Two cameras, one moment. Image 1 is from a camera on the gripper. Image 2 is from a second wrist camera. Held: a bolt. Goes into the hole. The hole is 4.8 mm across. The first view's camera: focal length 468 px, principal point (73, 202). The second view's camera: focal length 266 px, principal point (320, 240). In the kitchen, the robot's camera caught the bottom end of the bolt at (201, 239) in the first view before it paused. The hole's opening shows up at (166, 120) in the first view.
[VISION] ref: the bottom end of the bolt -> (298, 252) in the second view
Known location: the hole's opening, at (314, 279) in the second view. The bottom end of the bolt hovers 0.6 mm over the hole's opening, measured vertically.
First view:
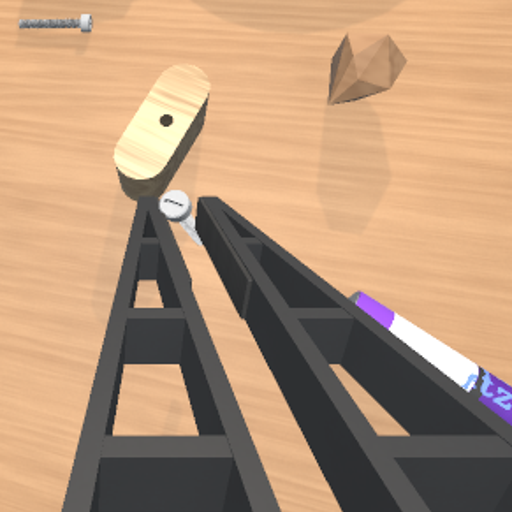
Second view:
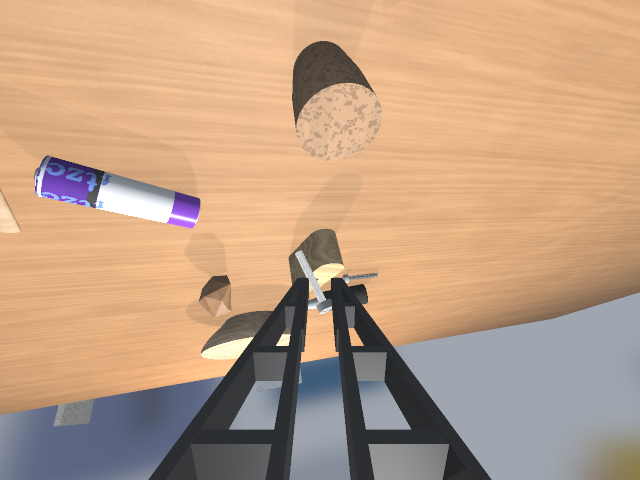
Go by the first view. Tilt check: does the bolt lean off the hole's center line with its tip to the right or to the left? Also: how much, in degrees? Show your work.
Tip at (201, 239)
30 mm back along its center line: (175, 206)
If it were straight, that would be at (209, 210)
The difference has a component of 34.2 px to the left
At about 4.12 px/mm, that's 34.2 / 4.12 = 8.3 mm
Its back end leans asin(8.3 / 30) = 16° that way, so its tip points to the right
=> 16° right
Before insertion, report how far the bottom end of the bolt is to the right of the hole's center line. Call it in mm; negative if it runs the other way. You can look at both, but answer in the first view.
14.5
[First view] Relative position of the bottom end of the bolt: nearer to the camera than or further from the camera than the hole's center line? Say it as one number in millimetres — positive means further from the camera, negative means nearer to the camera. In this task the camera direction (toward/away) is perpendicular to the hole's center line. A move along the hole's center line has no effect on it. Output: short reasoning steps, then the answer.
The first view: tip at (201, 239), hole at (166, 120)
The second view: tip at (298, 252), hole at (314, 279)
Let g be the gap along the axis, d the offset away from the first view's camera, and s the offset to the right in the first view
s ≈ 14.5 mm
In the first view it looks -36.2 mm out along the axis: 0.47 g + 0.88 d - 0.08 s = -36.2
In the second view it looks -15.1 mm out along the axis: 0.93 g + 0.36 d - 0.08 s = -15.1
Solving: g = 0.5 mm, d = -40.1 mm
=> -40.1
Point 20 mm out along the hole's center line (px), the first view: (166, 88)
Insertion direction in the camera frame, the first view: [0.18, 0.31, 0.93]
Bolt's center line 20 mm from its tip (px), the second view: (315, 287)
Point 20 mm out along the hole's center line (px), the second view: (320, 310)
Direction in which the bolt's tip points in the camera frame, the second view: [-0.44, -0.81, 0.40]
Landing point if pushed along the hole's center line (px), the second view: (298, 251)
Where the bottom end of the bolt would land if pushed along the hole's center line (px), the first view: (200, 240)
